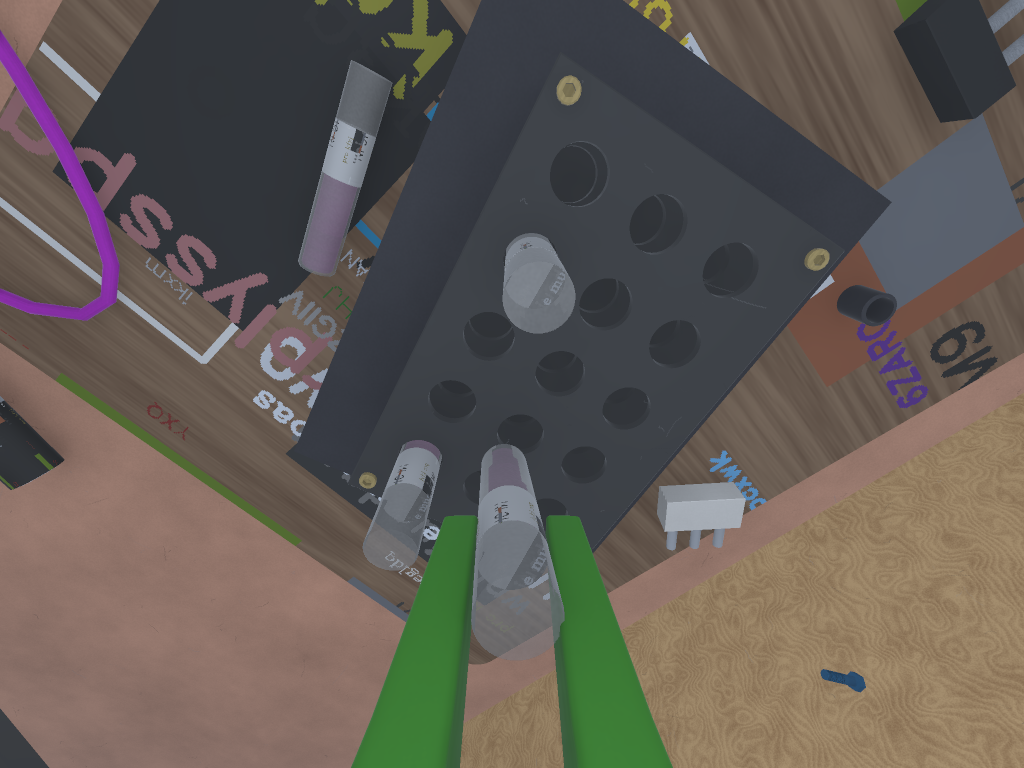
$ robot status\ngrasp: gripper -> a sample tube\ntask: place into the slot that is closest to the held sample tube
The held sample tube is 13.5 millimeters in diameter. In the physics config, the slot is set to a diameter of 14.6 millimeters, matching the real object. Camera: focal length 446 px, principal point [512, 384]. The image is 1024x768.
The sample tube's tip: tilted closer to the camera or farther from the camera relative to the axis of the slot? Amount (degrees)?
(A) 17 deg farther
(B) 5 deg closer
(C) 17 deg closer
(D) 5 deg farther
A

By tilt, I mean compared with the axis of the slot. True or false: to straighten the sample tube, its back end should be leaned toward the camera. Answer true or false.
false

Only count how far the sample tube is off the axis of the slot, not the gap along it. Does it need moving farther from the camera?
No.

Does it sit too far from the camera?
Yes.

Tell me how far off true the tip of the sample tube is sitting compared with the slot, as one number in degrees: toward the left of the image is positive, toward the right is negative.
3°

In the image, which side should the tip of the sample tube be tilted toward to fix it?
Right

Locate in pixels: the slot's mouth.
[520, 434]

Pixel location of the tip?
[503, 464]

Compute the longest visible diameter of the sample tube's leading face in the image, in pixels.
40

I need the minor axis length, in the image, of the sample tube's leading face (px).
39

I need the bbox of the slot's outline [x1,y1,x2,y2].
[497, 414, 543, 454]

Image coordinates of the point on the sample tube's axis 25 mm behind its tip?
[506, 497]

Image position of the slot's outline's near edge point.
[520, 414]

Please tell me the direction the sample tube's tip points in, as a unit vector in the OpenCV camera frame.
[-0.05, -0.14, 0.99]

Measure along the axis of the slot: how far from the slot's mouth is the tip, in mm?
9.3 mm

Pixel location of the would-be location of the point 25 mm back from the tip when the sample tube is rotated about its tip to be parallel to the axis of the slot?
[502, 523]

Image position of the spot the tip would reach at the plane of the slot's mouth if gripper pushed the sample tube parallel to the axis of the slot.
[504, 447]

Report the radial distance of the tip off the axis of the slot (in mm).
7.0
